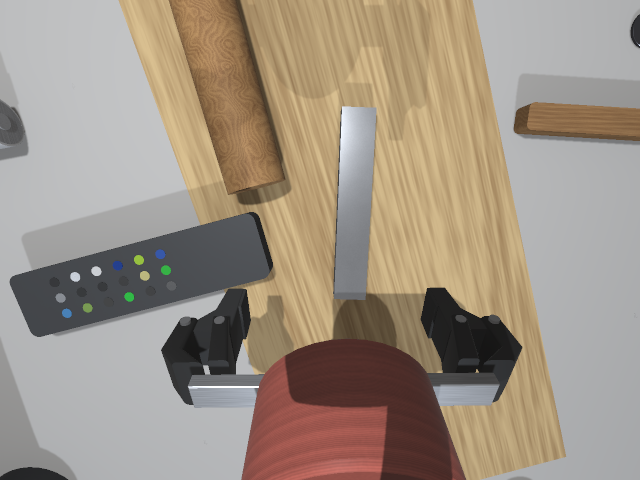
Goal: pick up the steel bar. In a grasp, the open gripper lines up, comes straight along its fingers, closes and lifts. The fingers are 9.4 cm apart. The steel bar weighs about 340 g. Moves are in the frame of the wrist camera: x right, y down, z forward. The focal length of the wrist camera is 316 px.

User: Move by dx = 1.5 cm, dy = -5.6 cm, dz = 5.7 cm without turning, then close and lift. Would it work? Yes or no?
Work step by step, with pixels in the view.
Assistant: Open fingertips: [288, 210] and [418, 210]
Their height above the table: 1.2 cm
Way in: clear.
The fingers overlap it by 0.5 cm from their tips.
Width at the pads: 2.3 cm
Once gripped, the pads press on it head-on.
Weight: about 340 g
Center of mass: [353, 207]
The pads can hold that.
Answer: Yes
